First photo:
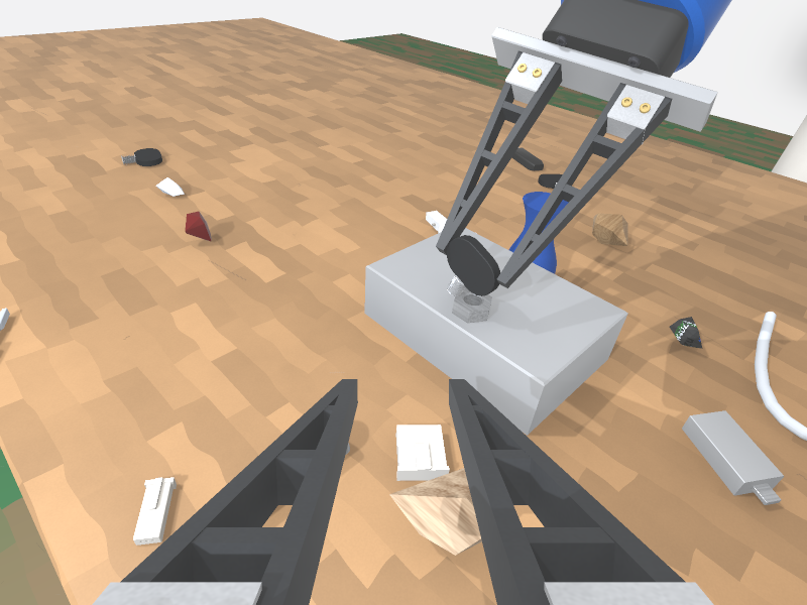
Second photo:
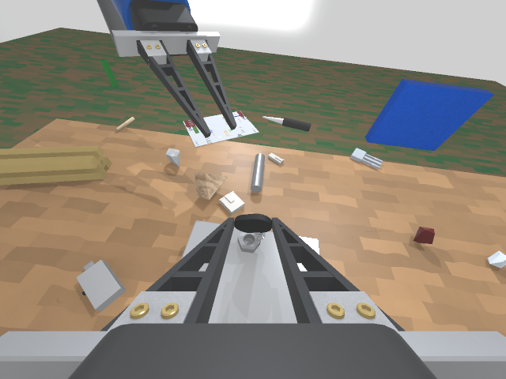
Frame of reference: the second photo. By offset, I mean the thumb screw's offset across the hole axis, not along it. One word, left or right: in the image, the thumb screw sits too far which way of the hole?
right
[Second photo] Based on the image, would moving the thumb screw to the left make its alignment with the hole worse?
No
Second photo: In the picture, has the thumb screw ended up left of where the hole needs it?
No
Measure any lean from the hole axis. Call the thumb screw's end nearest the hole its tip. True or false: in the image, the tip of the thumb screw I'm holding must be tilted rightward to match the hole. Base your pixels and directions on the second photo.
False
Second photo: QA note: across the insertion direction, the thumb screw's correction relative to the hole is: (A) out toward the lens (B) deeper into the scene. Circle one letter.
A
